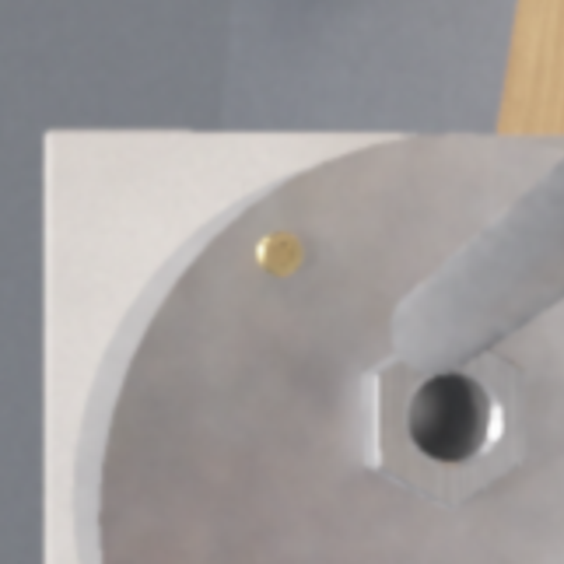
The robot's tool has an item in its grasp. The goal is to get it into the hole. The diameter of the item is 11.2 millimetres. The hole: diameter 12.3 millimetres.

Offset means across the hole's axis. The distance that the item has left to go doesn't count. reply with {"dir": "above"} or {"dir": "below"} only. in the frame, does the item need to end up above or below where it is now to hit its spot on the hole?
{"dir": "below"}

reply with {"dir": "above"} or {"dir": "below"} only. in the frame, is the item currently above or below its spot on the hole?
{"dir": "above"}

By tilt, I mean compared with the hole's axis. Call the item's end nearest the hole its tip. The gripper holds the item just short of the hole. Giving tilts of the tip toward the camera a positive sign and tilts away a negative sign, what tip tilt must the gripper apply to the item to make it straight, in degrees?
+2°

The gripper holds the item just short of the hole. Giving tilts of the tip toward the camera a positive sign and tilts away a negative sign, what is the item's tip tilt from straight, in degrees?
-2°

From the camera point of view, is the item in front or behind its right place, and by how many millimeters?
In front, 10.4 mm

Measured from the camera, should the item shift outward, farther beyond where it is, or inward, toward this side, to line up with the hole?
Outward

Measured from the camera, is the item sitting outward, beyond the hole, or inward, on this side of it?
Inward

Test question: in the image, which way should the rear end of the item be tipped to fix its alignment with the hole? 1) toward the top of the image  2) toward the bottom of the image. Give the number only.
2

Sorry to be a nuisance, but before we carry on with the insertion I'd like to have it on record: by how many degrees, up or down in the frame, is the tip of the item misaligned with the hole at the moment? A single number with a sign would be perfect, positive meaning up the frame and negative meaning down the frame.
-11°

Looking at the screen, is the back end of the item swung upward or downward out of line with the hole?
upward
